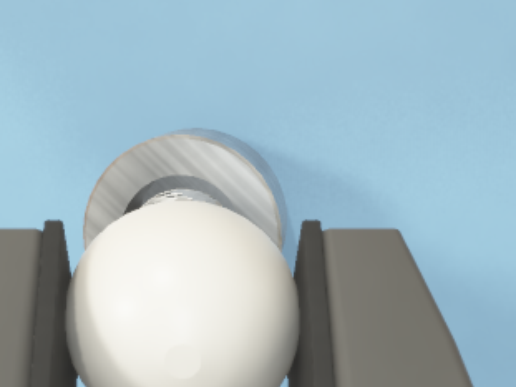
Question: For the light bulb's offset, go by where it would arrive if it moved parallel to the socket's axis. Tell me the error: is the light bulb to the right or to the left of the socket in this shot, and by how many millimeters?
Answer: To the right, 0.7 millimeters
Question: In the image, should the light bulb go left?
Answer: Yes
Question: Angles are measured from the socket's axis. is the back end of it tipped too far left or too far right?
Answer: right
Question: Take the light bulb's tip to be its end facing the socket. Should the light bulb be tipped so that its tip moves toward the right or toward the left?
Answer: Its tip should move toward the right.
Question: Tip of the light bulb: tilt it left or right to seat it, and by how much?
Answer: Right by 8°
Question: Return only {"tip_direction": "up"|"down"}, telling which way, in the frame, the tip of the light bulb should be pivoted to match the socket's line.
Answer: {"tip_direction": "down"}
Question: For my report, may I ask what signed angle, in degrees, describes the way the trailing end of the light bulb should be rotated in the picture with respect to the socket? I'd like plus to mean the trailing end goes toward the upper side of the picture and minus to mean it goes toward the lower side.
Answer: +6°
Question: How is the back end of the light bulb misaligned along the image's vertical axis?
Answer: Tilted down
